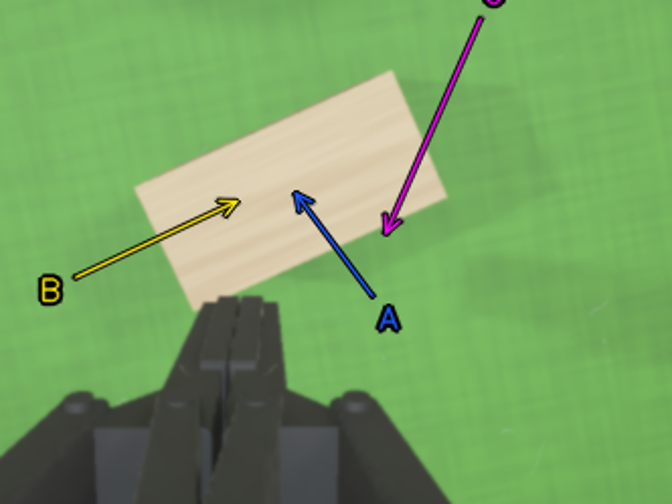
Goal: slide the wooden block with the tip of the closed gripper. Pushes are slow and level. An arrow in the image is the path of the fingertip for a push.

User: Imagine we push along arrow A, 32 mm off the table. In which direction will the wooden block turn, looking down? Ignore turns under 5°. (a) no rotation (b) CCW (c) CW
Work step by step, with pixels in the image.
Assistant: The push goes from (372, 296) to (296, 193).
In the image, it goes mostly up.
The center of mass is at (291, 182).
The push's line passes through the center of mass.
Pushing up, through the center of mass, slides it with almost no turn.
Answer: a
